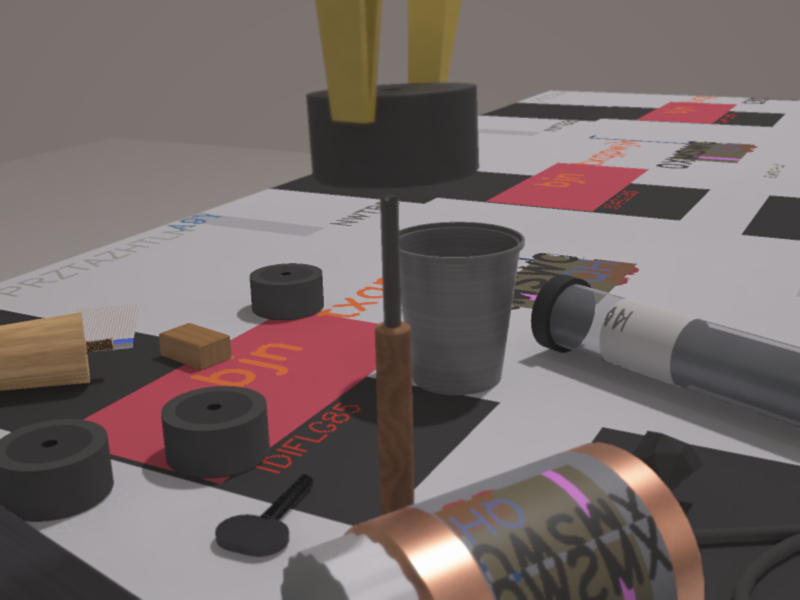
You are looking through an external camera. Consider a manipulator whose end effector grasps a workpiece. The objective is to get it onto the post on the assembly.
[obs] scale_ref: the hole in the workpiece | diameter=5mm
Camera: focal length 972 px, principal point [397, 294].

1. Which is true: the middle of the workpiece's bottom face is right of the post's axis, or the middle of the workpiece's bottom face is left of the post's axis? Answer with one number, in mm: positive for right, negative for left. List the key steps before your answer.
Leading end at [396, 174], post at [389, 196]
Gap along the axis ≈ 5.3 mm
Pushed straight on, it lands at [396, 199]
Its miss has a component of 7.4 px right
Scale that way ≈ 4.7 px/mm
Offset = 7.4 / 4.7 = 1.6 mm
So: 1.6
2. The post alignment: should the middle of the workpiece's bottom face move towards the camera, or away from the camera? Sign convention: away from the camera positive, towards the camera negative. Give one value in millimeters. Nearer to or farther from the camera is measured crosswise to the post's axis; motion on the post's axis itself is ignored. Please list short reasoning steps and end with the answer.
Leading end at [396, 174], post at [389, 196]
Gap along the axis ≈ 5.3 mm
Pushed straight on, it lands at [396, 199]
Its miss has a component of 3.3 px towards the camera
Scale that way ≈ 1.06 px/mm
Offset = 3.3 / 1.06 = 3.1 mm
So: 3.1
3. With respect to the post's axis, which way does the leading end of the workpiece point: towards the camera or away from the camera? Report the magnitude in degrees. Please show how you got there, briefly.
If it were straight, the workpiece would be seen about 78° from end-on
It's seen about 81° from end-on
Its rear end leans 81 - 78 = 3° away from the camera, so its leading end points towards the camera
So: 3° towards
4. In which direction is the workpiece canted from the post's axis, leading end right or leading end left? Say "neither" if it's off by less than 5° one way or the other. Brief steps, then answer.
Leading end at [396, 174]
10 mm back along its center line: [393, 126]
If it were straight, that would be at [394, 126]
The difference has a component of 1.5 px left
At about 4.85 px/mm, that's 1.5 / 4.85 = 0.3 mm
Its rear end leans asin(0.3 / 10) = 2° that way, so its leading end points right
So: neither
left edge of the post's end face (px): [381, 196]
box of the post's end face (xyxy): [382, 194, 396, 197]
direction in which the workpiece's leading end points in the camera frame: [0.05, 0.96, 0.27]
